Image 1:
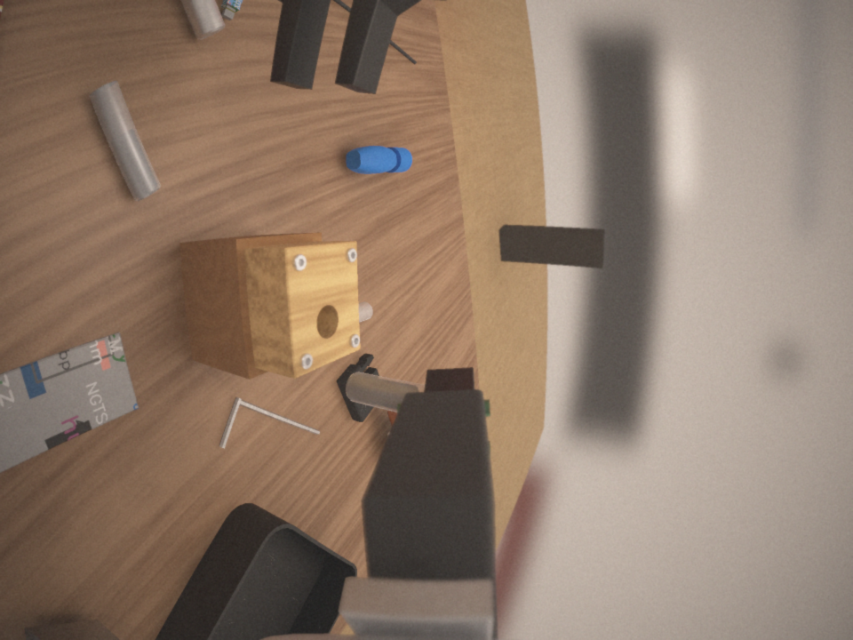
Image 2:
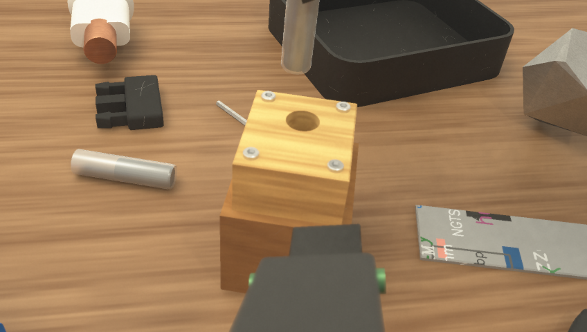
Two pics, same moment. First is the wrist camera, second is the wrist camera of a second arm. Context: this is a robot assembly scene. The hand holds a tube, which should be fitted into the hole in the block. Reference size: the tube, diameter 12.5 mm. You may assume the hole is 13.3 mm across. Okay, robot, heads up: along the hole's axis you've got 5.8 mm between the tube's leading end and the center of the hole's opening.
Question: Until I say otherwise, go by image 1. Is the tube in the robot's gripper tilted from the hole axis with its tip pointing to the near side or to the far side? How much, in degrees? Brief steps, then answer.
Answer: If it were straight, the tube would be seen about 55° from end-on
It's seen about 54° from end-on
Its back end leans 55 - 54 = 1° to the near side, so its tip points to the far side
Final answer: 1° to the far side
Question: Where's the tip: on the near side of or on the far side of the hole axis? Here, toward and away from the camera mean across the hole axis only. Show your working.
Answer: Image 1: tip at x=354, y=386, hole at x=327, y=321
Image 2: tip at x=295, y=66, hole at x=302, y=120
Let g be the gap along the axis, d the offset away from image 1's camera, and s the offset downward in image 1
s ≈ 23.4 mm
In image 1 it looks 14.3 mm out along the axis: 0.77 g + 0.64 d - 0.06 s = 14.3
In image 2 it looks -5.3 mm across the axis (right is positive): -0.89 d + 0.45 s = -5.3
Solving: g = 5.6 mm, d = 17.8 mm
Final answer: Far side
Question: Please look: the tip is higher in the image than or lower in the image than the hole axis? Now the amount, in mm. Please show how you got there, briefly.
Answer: Tip at x=354, y=386, hole at x=327, y=321
Gap along the axis ≈ 5.8 mm
Pushed straight in, it lands at x=343, y=383
Its miss has a component of 57.7 px toward the bottom of the picture
Scale that way ≈ 2.47 px/mm
Offset = 57.7 / 2.47 = 23.4 mm
Final answer: 23.4 mm lower
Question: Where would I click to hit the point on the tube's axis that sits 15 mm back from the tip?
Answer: x=384, y=393
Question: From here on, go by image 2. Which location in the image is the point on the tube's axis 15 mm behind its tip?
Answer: x=299, y=35
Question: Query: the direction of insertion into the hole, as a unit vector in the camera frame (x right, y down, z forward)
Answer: [-0.07, 0.75, 0.66]
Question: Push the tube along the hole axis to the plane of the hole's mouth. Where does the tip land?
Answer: x=294, y=78
